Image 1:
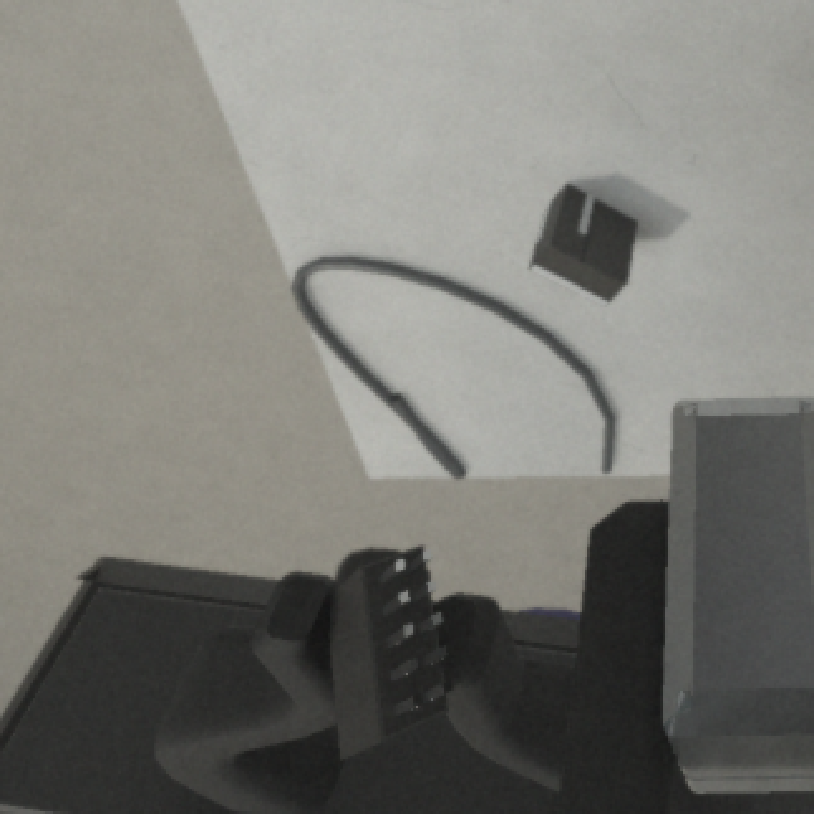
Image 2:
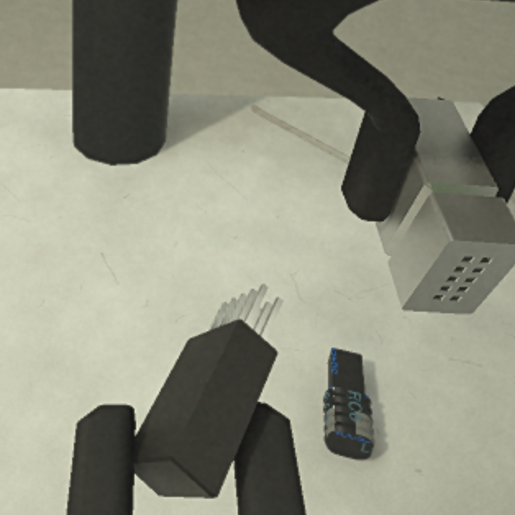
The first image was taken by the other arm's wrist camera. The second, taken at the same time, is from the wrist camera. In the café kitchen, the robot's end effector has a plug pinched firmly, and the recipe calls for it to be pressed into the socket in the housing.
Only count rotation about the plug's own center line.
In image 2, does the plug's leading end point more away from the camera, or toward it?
Away

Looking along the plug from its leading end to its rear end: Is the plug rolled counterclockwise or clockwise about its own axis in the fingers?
Counterclockwise

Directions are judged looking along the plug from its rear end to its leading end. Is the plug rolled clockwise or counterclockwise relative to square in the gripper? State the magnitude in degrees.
Clockwise, 30.8°

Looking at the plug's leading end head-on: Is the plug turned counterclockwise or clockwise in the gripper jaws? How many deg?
Counterclockwise, 30.8°

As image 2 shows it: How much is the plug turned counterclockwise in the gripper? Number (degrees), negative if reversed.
-30.8
